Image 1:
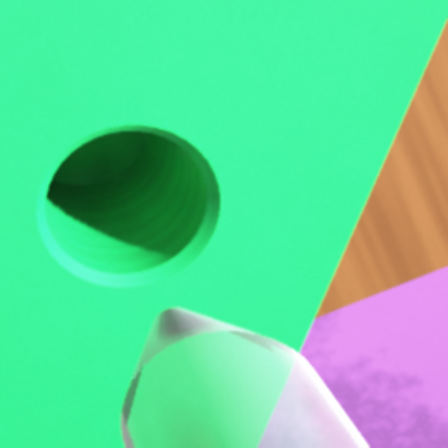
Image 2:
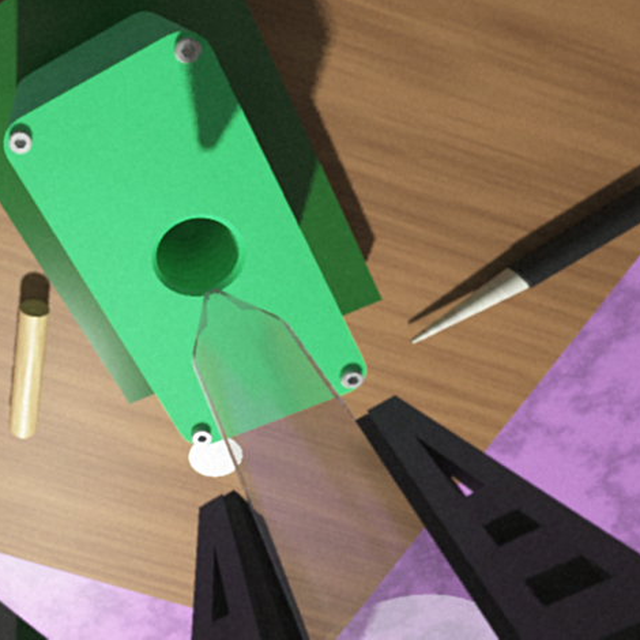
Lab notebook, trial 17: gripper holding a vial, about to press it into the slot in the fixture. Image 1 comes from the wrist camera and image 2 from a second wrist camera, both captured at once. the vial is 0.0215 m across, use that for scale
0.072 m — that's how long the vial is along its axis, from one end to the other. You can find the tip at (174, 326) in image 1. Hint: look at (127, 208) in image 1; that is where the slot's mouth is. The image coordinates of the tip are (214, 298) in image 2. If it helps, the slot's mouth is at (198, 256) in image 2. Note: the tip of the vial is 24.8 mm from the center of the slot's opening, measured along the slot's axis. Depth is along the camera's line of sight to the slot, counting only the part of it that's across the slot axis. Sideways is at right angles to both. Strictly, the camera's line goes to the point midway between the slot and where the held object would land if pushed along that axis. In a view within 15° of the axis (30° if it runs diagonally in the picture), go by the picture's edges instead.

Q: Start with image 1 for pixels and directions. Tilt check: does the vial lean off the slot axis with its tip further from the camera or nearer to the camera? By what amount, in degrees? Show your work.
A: If it were straight, the vial would be seen about 35° from end-on
It's seen about 33° from end-on
Its back end leans 35 - 33 = 2° nearer to the camera, so its tip points further from the camera
Final answer: Further, 2°
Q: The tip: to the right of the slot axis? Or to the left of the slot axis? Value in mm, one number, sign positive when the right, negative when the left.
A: -1.8
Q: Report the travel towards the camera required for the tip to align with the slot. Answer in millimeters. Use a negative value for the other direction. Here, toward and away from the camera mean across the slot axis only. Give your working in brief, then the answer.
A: Image 1: tip at (174, 326), slot at (127, 208)
Image 2: tip at (214, 298), slot at (198, 256)
Let g be the gap along the axis, d the offset away from image 1's camera, and s the offset to the right in image 1
s ≈ -1.8 mm
In image 1 it looks 15.2 mm out along the axis: 0.49 g + 0.87 d + 0.01 s = 15.2
In image 2 it looks 10.1 mm out along the axis: 0.54 g - 0.61 d + 0.59 s = 10.1
Solving: g = 24.7 mm, d = 3.6 mm
Final answer: 3.6
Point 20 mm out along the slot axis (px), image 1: (165, 279)
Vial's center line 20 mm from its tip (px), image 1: (225, 424)
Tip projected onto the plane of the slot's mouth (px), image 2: (189, 247)
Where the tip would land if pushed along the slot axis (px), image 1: (126, 232)
